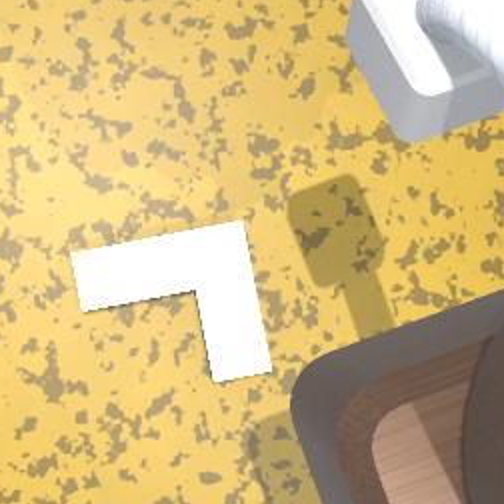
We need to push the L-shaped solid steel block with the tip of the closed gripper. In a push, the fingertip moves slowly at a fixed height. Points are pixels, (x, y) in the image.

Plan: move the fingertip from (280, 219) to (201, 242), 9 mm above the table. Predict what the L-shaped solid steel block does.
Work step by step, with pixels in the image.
In the image, it goes mostly left.
The center of mass is at (186, 288).
The push's line passes above the center of mass.
Pushing left, above the center of mass, turns it counterclockwise.
Answer: It slides, and turns counterclockwise by about 25° (seen from above).
